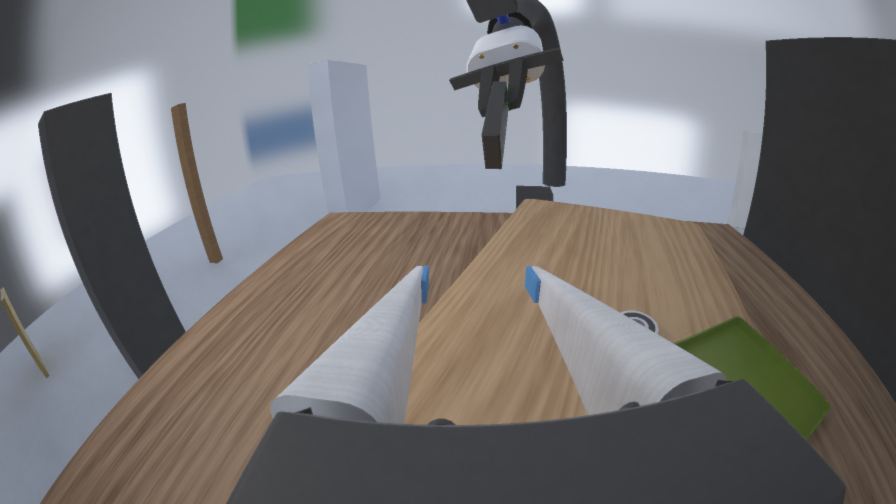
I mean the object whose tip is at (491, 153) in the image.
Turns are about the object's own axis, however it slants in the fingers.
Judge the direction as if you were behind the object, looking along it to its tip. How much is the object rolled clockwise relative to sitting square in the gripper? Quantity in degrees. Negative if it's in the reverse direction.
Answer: -16
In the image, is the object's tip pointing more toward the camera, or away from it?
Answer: Toward
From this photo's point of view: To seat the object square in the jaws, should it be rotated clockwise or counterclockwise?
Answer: Counterclockwise
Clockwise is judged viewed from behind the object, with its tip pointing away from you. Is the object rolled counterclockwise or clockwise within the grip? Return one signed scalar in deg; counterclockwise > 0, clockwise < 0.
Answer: 16
